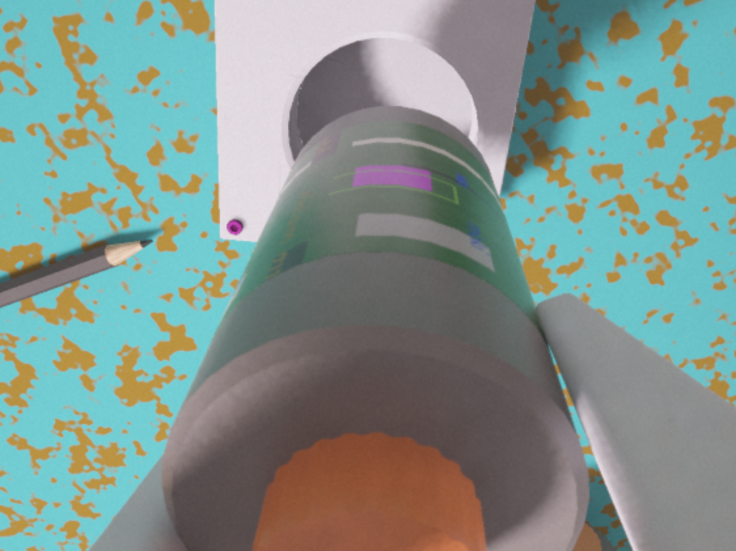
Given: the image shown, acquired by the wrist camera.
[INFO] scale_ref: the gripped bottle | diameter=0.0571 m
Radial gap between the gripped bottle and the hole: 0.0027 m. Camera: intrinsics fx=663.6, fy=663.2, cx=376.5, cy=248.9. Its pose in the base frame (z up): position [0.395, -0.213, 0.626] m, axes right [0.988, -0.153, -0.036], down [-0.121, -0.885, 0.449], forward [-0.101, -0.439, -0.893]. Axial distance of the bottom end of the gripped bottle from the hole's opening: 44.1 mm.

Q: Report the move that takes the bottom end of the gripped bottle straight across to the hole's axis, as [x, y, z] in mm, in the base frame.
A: [-2.4, 6.8, 0.0]
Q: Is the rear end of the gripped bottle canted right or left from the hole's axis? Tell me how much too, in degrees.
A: 0°
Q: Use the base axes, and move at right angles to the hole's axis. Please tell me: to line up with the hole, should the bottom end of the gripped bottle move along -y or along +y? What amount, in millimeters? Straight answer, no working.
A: +y, 6.8 mm
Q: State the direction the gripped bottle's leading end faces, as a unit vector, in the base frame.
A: [0.00, -0.01, -1.00]
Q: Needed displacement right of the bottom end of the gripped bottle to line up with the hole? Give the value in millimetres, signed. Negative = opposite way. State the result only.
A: -3.8
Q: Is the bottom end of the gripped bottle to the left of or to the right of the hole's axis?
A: Right
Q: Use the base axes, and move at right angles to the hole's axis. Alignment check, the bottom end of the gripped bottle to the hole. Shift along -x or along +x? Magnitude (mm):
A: -x, 2.4 mm
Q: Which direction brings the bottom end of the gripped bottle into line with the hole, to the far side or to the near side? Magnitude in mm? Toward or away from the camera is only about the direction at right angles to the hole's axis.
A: Near side, 6.2 mm
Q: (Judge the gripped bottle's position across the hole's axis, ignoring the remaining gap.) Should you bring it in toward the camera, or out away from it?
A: In toward the camera
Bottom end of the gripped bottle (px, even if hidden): (390, 207)
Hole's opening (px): (382, 136)
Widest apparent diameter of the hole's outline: 190 px
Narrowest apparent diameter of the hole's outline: 184 px
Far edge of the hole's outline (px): (376, 223)
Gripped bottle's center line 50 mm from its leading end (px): (384, 302)
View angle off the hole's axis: 17°
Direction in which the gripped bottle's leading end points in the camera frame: [0.04, -0.44, 0.89]
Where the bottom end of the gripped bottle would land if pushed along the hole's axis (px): (392, 155)
